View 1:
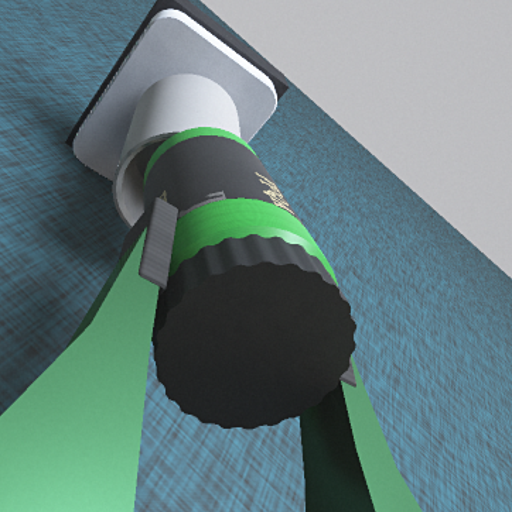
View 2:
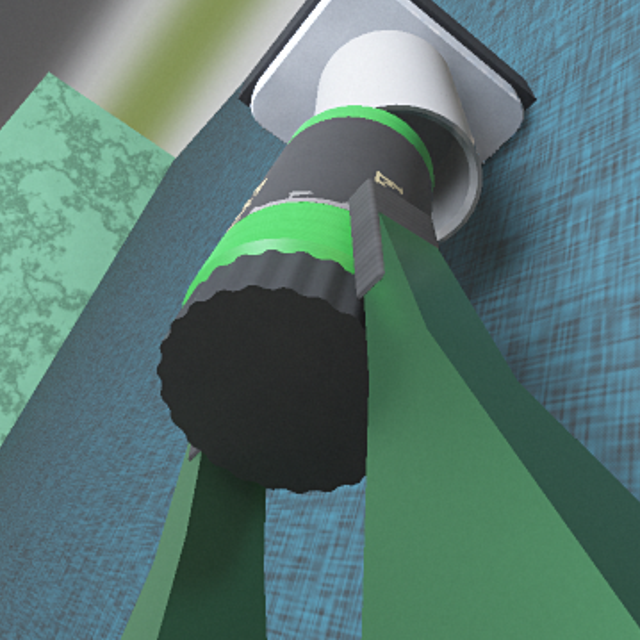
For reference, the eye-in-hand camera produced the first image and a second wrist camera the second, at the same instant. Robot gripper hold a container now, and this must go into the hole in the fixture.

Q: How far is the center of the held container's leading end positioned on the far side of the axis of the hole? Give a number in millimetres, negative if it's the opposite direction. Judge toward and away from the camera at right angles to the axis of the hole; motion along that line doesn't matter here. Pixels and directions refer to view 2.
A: -11
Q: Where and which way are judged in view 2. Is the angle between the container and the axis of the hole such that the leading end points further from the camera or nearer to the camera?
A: Further
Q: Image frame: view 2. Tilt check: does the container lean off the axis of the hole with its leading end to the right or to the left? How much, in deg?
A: Right, 7°
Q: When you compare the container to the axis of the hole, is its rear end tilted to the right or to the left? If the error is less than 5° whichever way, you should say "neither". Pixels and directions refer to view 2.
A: Left
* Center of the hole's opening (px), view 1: (180, 194)
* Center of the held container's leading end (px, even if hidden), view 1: (203, 183)
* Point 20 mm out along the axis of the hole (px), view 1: (177, 220)
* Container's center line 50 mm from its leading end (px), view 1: (222, 242)
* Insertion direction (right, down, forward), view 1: [-0.01, -0.52, 0.85]
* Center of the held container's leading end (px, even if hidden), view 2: (356, 177)
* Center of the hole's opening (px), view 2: (393, 185)
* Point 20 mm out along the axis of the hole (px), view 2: (396, 218)
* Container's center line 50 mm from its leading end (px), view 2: (328, 255)
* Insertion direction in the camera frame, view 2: [0.09, -0.53, 0.84]
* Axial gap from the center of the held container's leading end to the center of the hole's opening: 13 mm
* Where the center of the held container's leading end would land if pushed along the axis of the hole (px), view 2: (356, 157)
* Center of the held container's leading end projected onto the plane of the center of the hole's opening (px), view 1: (203, 167)
